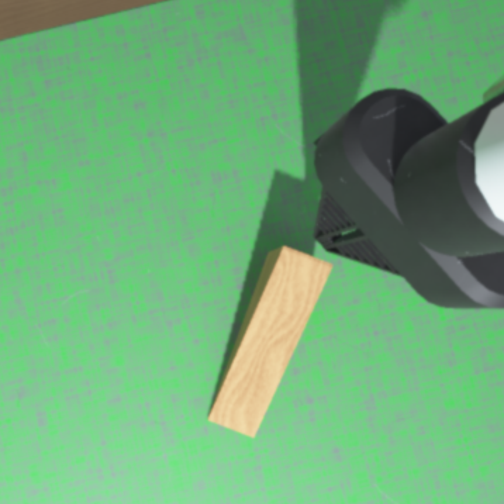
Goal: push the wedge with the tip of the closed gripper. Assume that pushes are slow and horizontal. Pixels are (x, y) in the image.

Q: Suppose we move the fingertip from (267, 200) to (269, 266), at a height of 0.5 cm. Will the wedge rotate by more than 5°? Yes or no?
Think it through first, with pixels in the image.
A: In the image, it goes mostly down.
The center of mass is at (274, 319).
The push's line passes through the center of mass.
Pushing down, through the center of mass, slides it with almost no turn.
Answer: No
